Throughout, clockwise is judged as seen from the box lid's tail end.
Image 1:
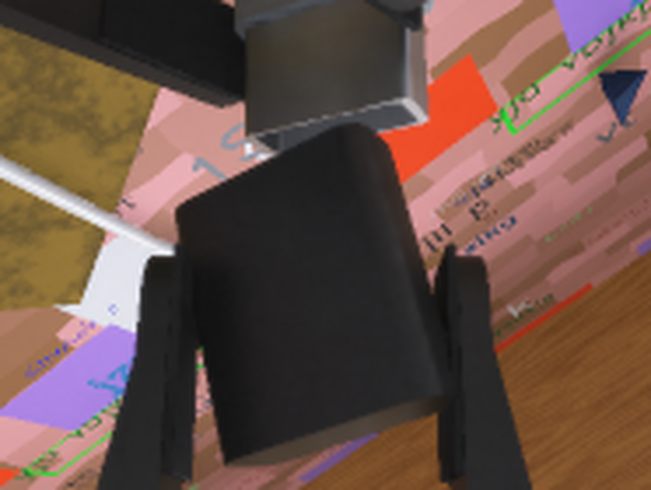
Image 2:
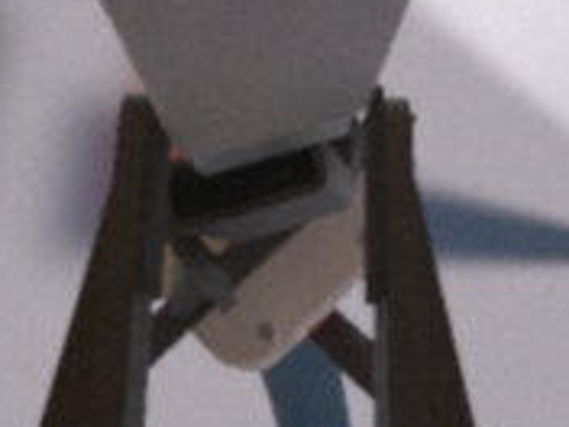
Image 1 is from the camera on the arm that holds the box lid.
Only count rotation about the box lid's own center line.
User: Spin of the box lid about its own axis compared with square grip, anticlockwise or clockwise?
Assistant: anticlockwise
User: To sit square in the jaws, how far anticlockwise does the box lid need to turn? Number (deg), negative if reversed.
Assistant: -28
